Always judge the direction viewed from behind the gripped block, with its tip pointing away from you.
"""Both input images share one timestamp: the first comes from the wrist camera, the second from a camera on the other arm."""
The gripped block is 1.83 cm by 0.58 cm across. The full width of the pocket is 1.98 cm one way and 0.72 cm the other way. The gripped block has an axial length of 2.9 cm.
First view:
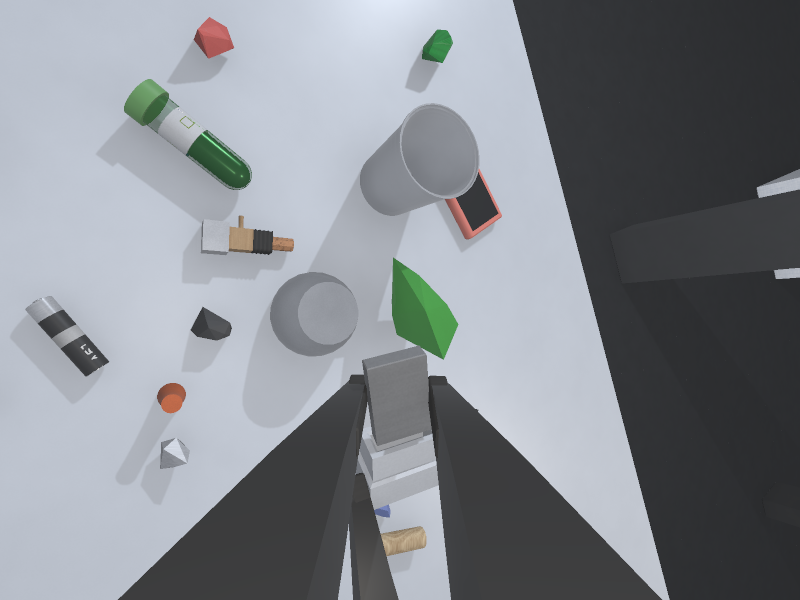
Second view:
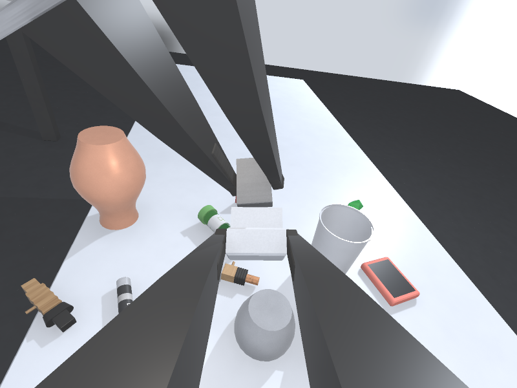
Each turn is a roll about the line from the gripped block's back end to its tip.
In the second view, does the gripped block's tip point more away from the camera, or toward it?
toward
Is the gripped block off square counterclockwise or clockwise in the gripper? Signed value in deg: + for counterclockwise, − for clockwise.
20
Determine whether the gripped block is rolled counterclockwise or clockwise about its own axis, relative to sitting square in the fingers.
counterclockwise
